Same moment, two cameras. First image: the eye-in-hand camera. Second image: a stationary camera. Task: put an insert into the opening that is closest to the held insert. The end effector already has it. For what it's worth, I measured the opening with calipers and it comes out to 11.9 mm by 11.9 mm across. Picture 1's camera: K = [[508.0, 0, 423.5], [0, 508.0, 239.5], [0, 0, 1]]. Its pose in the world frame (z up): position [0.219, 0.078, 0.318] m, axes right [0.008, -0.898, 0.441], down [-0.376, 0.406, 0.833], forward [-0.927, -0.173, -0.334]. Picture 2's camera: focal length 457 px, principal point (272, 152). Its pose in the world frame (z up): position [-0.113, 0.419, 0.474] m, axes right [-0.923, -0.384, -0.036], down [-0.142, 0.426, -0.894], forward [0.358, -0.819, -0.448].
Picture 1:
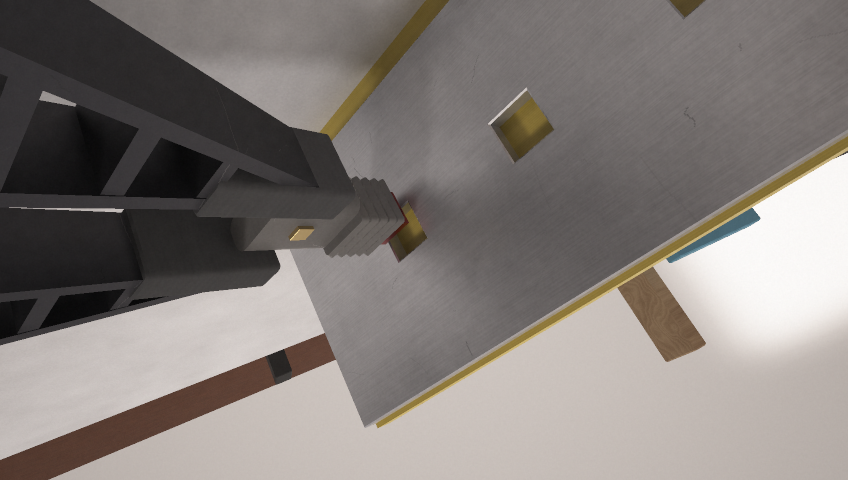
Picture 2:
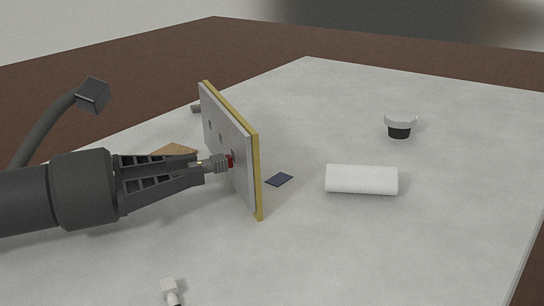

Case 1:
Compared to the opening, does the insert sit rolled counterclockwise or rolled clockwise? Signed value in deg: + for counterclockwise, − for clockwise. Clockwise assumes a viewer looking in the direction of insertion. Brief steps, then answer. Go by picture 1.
Across its tip, its midline runs from (382, 204) to (397, 232)
Matched to the opening, that would run from (382, 204) to (397, 233)
So it's rolled about 1° counterclockwise
Answer: 1
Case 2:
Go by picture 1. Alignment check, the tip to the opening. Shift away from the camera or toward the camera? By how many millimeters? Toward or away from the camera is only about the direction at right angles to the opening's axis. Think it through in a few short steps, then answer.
Picture 1: tip at (390, 218), opening at (403, 231)
Picture 2: tip at (231, 160), opening at (232, 155)
Let g be the gap along the axis, d the offset away from picture 1's camera, and s the offset downward in picture 1
s ≈ -3.7 mm
In picture 1 it looks 3.5 mm out along the axis: 0.66 g + 0.75 d + 0.02 s = 3.5
In picture 2 it looks 2.4 mm out along the axis: 0.97 g - 0.11 d - 0.21 s = 2.4
Solving: g = 2.0 mm, d = 3.0 mm
Answer: toward, 3.0 mm
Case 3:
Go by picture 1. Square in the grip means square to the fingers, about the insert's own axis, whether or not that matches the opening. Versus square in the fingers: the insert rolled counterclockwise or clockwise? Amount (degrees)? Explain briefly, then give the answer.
Across its tip, its midline runs from (382, 204) to (397, 232)
Square in the fingers, that would run from (383, 203) to (397, 233)
So it's rolled about 2° counterclockwise
Answer: counterclockwise, 2°
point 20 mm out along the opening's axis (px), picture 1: (350, 232)
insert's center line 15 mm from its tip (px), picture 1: (350, 217)
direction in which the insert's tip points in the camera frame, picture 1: [0.62, -0.02, 0.78]
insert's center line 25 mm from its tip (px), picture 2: (207, 165)
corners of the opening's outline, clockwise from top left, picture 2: (230, 148), (234, 153), (235, 163), (231, 158)
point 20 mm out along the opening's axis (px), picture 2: (213, 159)
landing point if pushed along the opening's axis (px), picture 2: (233, 160)
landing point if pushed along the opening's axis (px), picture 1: (395, 218)
